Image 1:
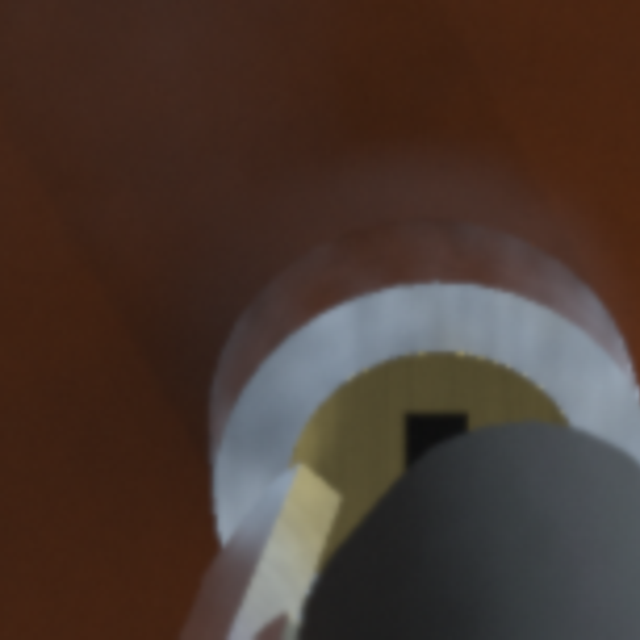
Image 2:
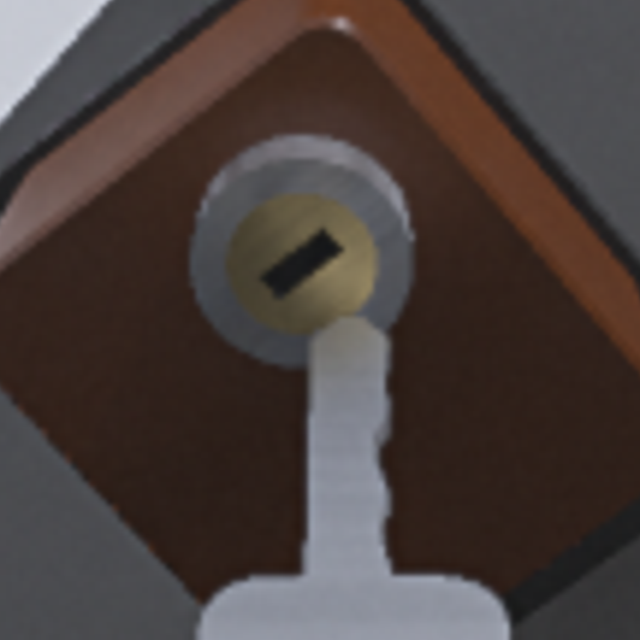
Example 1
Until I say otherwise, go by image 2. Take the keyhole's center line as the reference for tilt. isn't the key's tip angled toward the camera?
yes

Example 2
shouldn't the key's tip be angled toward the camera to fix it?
no

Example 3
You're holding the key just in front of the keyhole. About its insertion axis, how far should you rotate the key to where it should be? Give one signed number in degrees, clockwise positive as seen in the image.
-39°

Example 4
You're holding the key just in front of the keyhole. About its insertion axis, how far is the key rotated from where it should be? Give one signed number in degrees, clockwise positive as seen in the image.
+39°

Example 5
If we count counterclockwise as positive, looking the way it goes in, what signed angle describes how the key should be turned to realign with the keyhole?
39°

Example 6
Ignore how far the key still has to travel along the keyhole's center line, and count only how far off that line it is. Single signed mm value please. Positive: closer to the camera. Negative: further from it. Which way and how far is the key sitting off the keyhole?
-4.9

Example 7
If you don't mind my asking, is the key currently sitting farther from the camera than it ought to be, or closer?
farther

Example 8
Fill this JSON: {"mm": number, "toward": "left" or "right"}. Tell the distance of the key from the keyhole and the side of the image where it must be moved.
{"mm": 4.3, "toward": "left"}

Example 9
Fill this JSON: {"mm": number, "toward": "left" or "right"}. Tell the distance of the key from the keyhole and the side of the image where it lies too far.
{"mm": 4.3, "toward": "right"}
